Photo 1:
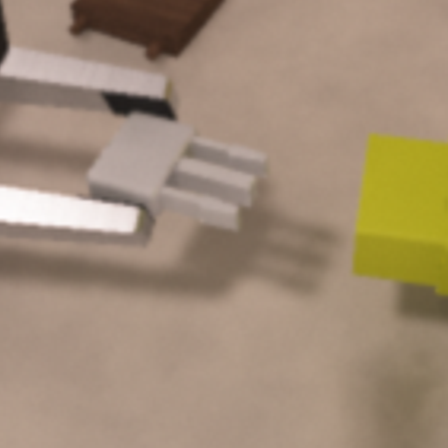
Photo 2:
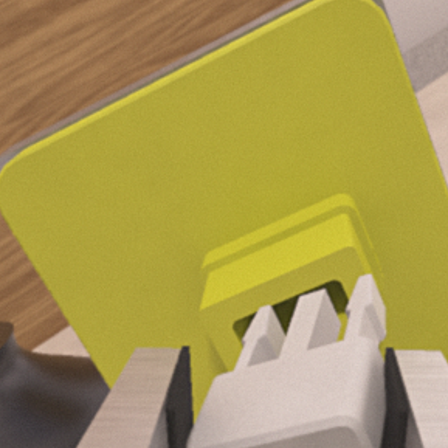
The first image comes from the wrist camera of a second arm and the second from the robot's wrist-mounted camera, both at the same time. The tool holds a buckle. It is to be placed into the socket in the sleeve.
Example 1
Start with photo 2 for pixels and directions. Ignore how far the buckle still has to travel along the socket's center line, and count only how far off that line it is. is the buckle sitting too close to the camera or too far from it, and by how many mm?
too close to the camera, 14 mm

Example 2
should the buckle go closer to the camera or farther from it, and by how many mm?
farther from the camera, 14 mm

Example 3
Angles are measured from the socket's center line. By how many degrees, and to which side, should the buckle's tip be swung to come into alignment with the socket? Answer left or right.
10.5 degrees, left

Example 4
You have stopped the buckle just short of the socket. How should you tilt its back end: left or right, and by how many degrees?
Right, 10.5°

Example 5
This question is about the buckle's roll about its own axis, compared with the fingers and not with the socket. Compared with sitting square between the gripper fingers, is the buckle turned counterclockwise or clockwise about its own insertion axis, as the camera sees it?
Counterclockwise

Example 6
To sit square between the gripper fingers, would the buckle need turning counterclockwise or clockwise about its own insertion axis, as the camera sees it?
Clockwise

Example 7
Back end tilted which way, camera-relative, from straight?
Away from the camera.

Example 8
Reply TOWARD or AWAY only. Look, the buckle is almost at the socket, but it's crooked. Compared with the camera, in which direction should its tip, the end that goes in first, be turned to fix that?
AWAY

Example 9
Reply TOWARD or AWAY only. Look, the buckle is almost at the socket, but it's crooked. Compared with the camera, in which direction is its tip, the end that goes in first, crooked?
TOWARD

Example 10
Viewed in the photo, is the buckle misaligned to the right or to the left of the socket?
Right

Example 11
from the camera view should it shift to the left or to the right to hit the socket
to the left
